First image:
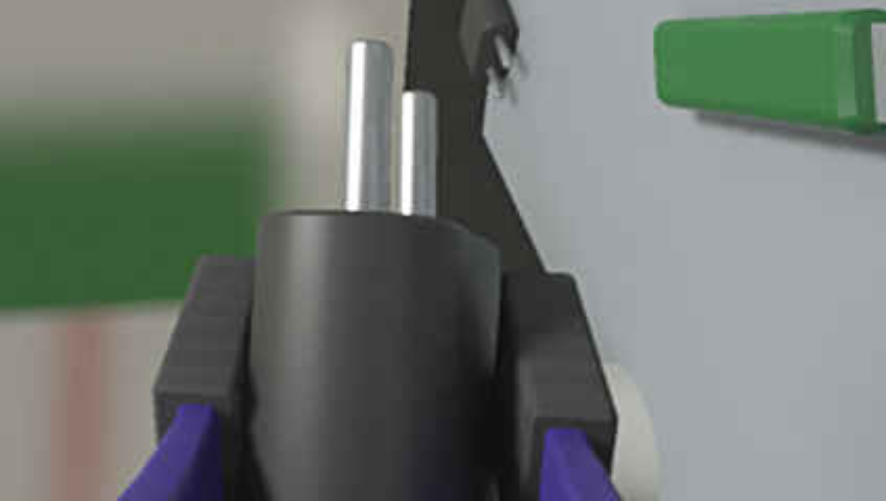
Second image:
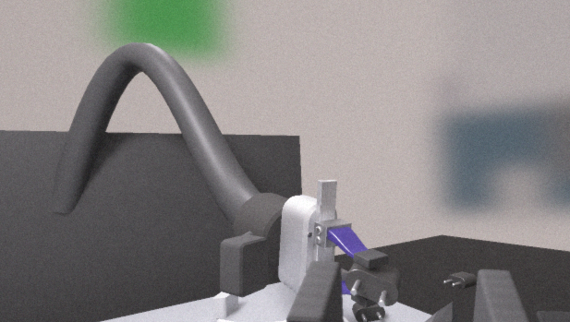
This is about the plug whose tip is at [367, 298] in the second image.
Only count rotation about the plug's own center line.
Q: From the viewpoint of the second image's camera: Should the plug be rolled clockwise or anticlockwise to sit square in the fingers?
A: Anticlockwise
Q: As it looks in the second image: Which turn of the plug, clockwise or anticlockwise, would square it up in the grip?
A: Anticlockwise
